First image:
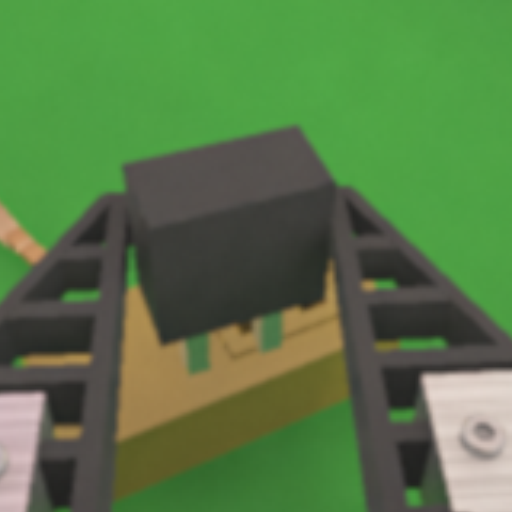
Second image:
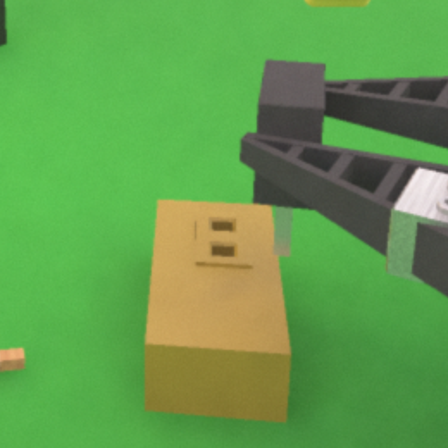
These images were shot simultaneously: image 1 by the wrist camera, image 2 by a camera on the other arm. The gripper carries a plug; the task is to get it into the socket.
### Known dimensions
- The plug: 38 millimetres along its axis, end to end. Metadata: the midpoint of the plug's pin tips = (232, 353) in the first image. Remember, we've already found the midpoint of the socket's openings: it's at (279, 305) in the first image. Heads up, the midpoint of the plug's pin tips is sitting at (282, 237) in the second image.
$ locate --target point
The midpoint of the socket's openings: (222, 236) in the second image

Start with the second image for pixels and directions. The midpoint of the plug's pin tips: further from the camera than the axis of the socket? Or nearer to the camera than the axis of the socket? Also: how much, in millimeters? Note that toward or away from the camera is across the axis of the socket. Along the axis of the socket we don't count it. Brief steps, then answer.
The second image: tip at (282, 237), socket at (222, 236)
The first image: tip at (232, 353), socket at (279, 305)
Let g be the gap along the axis, d the offset away from the second image's camera, and s the offset to the right in the second image
s ≈ 13.8 mm
In the second image it looks 0.8 mm out along the axis: 0.87 g + 0.5 d - 0.02 s = 0.8
In the first image it looks -6.9 mm across the axis (right is positive): 0.89 d + 0.46 s = -6.9
Solving: g = 9.8 mm, d = -14.9 mm
Answer: 14.9 mm nearer
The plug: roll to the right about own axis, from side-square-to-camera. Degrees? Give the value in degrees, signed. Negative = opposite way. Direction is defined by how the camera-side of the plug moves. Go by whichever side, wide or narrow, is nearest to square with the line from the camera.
-1
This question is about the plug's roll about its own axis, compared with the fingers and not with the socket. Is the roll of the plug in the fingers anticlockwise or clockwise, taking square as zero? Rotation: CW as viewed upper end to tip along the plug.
Anticlockwise
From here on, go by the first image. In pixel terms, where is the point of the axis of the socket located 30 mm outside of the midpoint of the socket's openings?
(287, 181)
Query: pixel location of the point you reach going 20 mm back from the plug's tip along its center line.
(230, 266)
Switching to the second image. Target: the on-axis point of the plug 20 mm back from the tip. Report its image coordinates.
(288, 157)
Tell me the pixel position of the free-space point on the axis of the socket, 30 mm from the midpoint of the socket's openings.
(227, 124)
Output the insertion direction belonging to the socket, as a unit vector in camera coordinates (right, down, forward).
[0.03, 0.94, 0.33]
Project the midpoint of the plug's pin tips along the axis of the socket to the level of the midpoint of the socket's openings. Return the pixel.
(280, 274)
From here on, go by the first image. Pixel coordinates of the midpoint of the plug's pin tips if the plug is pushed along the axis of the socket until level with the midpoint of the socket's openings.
(231, 389)
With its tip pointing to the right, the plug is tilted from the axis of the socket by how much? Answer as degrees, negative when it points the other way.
+1
